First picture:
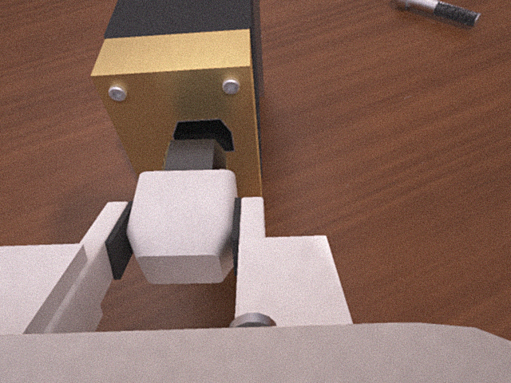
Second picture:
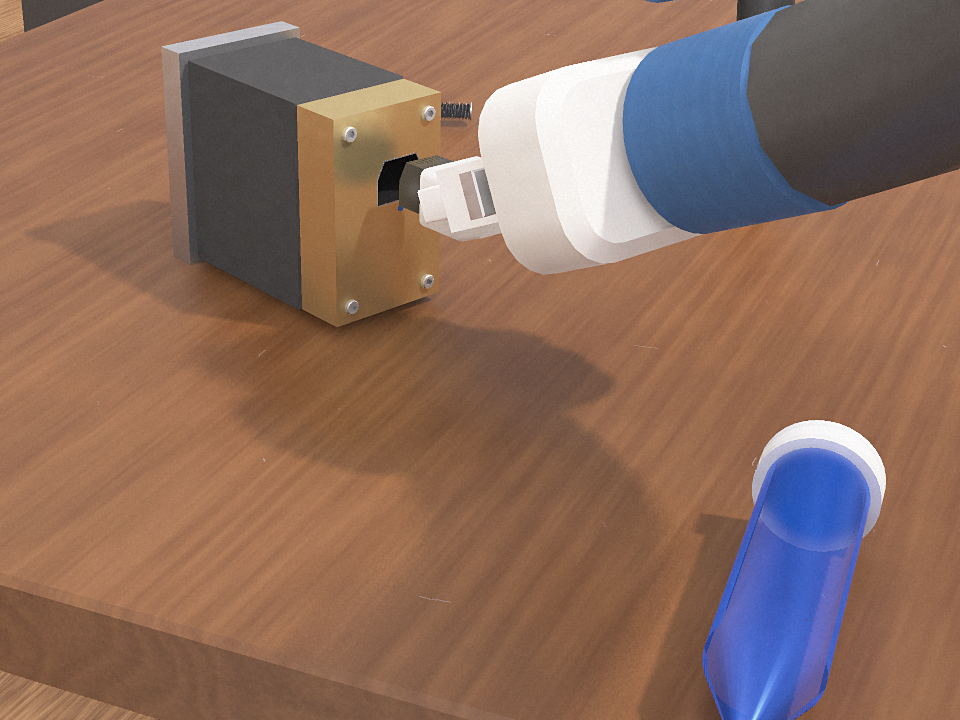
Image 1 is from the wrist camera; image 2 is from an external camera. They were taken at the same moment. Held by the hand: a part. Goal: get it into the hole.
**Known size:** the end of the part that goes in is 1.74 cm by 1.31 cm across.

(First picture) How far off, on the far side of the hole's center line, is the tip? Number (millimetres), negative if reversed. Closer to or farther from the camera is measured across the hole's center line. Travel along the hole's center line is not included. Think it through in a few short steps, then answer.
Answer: The first picture: tip at (195, 155), hole at (202, 137)
The second picture: tip at (420, 179), hole at (400, 178)
Let g be the gap along the axis, d the offset away from the first picture's camera, and s the offset to the right in the first picture
s ≈ -1.5 mm
In the first picture it looks 5.5 mm out along the axis: 0.7 g + 0.71 d + 0.01 s = 5.5
In the second picture it looks -2.2 mm across the axis (down is positive): 0.96 d - 0.28 s = -2.2
Solving: g = 10.6 mm, d = -2.7 mm
So: -2.7

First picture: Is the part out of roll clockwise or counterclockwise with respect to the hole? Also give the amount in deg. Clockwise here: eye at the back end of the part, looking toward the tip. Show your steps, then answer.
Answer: Across its tip, its midline runs from (165, 156) to (226, 155)
Matched to the hole, that would run from (165, 157) to (226, 154)
So it's rolled about 2° clockwise
So: clockwise, 2°

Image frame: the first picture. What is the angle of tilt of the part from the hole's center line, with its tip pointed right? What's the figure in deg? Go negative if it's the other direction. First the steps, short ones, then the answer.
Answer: Tip at (195, 155)
30 mm back along its center line: (184, 246)
If it were straight, that would be at (186, 247)
The difference has a component of 1.8 px left
At about 4.24 px/mm, that's 1.8 / 4.24 = 0.4 mm
Its back end leans asin(0.4 / 30) = 1° that way, so its tip points right
So: 1

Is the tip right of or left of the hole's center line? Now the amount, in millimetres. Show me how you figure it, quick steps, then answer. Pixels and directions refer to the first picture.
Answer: Tip at (195, 155), hole at (202, 137)
Gap along the axis ≈ 10.6 mm
Pushed straight in, it lands at (198, 130)
Its miss has a component of 4.9 px left
Scale that way ≈ 3.31 px/mm
Offset = 4.9 / 3.31 = 1.5 mm
So: left, 1.5 mm

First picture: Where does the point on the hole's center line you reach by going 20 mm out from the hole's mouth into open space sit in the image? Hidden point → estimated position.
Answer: (198, 187)

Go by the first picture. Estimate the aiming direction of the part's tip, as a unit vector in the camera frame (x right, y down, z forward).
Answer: [-0.01, -0.78, 0.63]

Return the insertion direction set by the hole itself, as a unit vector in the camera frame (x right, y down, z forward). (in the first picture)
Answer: [-0.02, -0.79, 0.61]

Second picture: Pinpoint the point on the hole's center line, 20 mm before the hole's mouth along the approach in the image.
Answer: (443, 196)

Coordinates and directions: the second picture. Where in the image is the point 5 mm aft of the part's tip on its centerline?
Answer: (431, 183)

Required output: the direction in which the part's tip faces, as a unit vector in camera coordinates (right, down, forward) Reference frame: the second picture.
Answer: [-0.67, -0.32, 0.67]

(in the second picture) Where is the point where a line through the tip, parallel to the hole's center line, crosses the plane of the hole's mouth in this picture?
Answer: (398, 169)

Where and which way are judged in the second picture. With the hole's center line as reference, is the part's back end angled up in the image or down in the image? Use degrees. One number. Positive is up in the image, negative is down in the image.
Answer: 1

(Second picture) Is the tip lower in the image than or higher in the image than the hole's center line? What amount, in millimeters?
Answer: higher, 2.2 mm
